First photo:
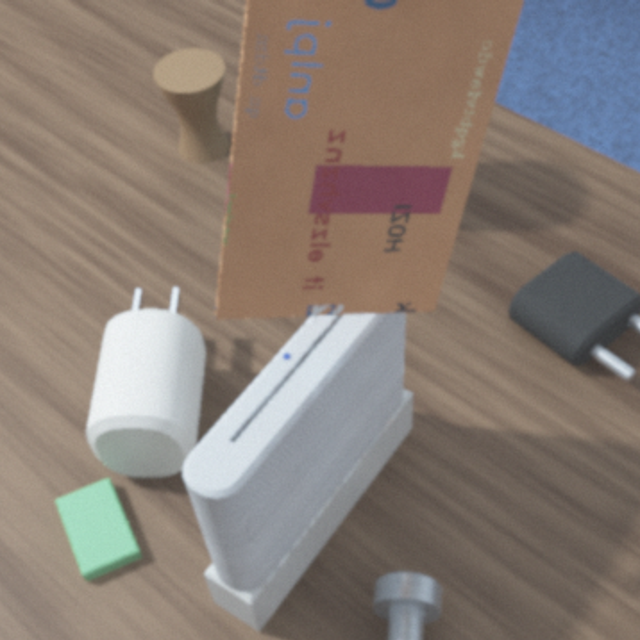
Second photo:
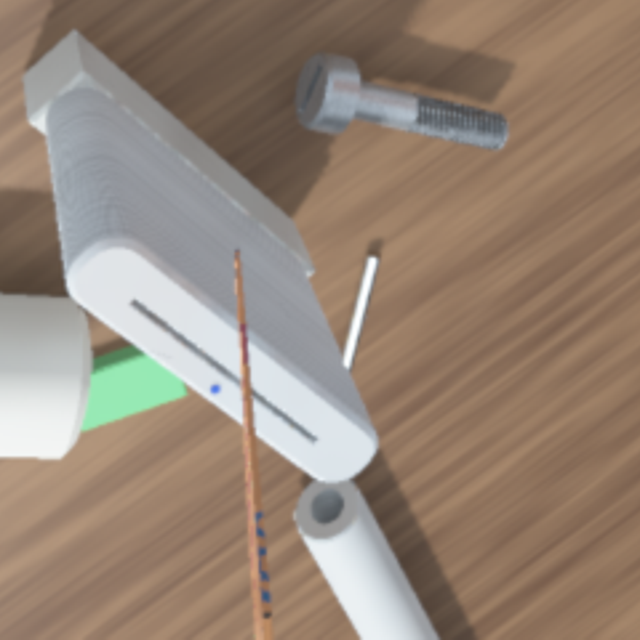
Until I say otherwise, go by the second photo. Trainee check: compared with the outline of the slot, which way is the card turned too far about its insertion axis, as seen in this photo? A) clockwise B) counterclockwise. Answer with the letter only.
A
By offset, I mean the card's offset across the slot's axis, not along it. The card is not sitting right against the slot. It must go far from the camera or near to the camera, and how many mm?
Far from the camera, by 8.3 mm.
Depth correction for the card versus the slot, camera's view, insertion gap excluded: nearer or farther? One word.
farther
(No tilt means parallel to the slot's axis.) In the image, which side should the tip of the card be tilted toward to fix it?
Left
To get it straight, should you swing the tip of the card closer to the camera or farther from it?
closer
